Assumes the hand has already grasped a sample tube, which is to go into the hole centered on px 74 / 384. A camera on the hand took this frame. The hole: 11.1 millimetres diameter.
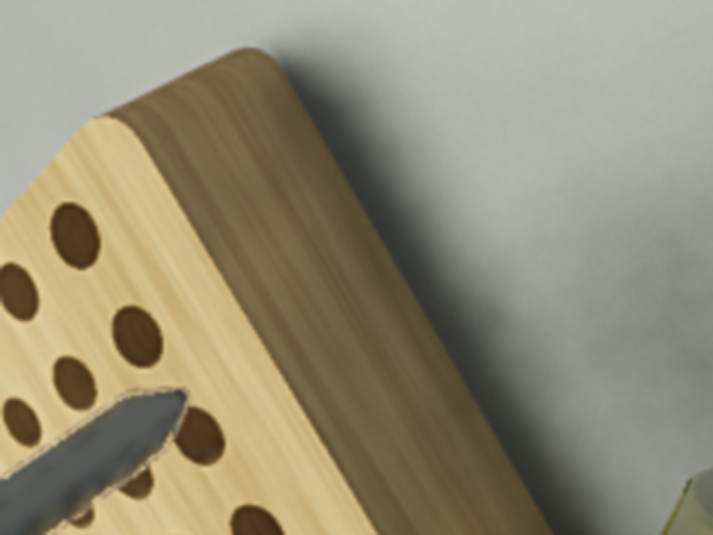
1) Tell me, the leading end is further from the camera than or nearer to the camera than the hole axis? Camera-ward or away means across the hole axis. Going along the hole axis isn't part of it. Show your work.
Leading end at [184, 394], hole at [74, 384]
Gap along the axis ≈ 21.3 mm
Pushed straight in, it lands at [275, 331]
Its miss has a component of 197.2 px nearer to the camera
Scale that way ≈ 4.53 px/mm
Offset = 197.2 / 4.53 = 43.5 mm
=> nearer
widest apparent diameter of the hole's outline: 61 px
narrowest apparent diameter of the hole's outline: 40 px
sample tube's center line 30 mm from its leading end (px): [40, 496]
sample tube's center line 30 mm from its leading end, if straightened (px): [35, 496]
